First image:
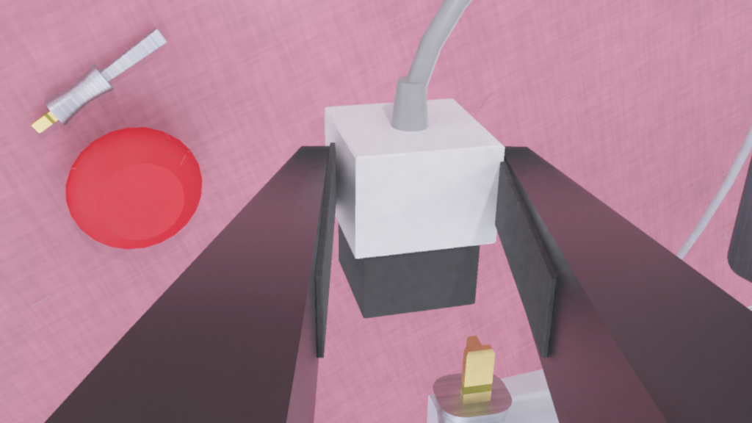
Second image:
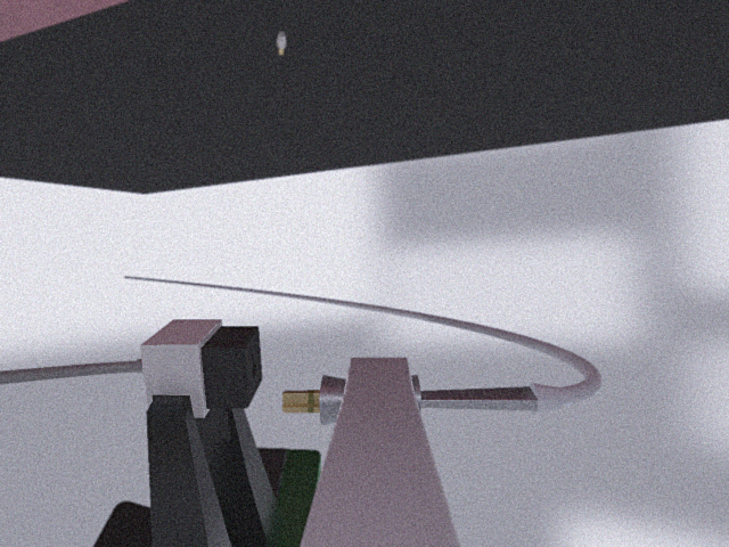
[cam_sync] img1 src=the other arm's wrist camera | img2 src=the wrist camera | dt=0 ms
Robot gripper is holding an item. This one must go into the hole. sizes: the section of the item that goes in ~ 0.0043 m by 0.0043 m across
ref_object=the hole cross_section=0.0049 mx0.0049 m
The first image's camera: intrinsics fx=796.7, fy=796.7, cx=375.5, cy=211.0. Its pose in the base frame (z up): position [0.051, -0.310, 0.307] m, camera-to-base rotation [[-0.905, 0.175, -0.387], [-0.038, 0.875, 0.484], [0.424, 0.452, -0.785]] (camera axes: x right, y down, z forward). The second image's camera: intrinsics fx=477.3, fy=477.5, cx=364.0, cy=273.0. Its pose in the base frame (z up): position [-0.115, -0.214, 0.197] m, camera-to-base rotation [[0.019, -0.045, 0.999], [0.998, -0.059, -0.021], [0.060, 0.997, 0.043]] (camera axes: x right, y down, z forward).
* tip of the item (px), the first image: x=476, y=343
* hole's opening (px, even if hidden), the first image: x=403, y=283
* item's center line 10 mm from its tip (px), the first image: x=471, y=397
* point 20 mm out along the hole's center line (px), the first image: x=399, y=394
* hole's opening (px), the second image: x=254, y=365
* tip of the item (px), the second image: x=283, y=399
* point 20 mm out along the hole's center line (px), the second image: x=332, y=364
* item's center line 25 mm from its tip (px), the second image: x=389, y=399
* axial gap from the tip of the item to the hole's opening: 9.0 mm
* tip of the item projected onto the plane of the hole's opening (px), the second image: x=245, y=400
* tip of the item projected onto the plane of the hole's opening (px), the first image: x=481, y=290
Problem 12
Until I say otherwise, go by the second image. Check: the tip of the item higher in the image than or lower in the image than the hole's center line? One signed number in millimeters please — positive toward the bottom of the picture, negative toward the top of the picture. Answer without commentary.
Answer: 8.3
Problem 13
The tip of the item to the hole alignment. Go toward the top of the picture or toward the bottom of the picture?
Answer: up
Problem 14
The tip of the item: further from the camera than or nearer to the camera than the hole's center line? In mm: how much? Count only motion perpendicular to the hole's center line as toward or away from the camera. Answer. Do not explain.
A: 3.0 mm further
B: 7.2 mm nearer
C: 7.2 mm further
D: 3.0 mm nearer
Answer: B
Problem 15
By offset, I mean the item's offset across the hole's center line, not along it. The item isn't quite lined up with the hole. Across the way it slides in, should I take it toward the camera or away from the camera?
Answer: away
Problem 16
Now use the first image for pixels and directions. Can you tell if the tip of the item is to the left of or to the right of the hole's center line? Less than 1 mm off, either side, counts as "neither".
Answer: right
